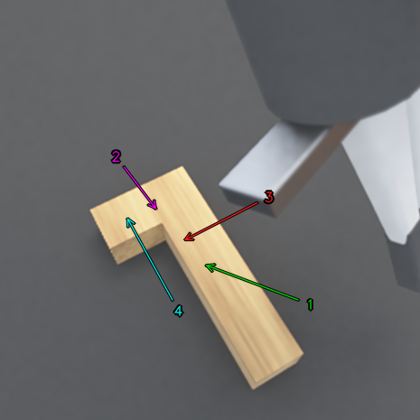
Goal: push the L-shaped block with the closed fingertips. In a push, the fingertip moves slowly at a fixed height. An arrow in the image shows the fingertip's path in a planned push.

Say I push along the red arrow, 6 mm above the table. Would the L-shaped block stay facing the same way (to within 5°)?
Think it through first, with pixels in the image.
The push goes from [257, 202] to [185, 239].
In the image, it goes mostly left.
The center of mass is at [197, 261].
The push's line passes above the center of mass.
Pushing left, above the center of mass, turns it counterclockwise.
Answer: No.
